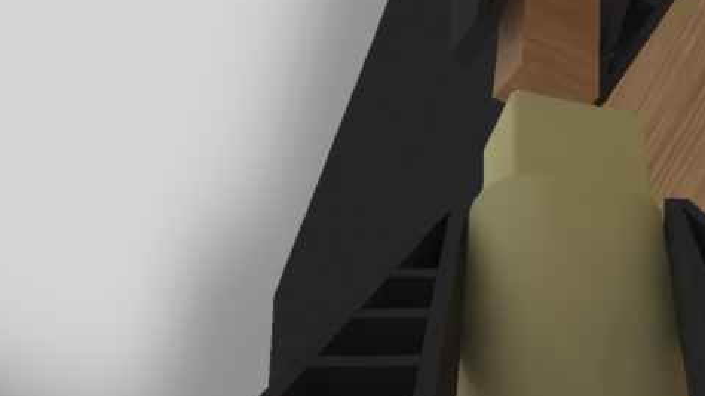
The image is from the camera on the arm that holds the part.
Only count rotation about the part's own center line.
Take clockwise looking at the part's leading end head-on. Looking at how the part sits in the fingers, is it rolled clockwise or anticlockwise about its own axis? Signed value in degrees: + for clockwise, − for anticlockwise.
-18
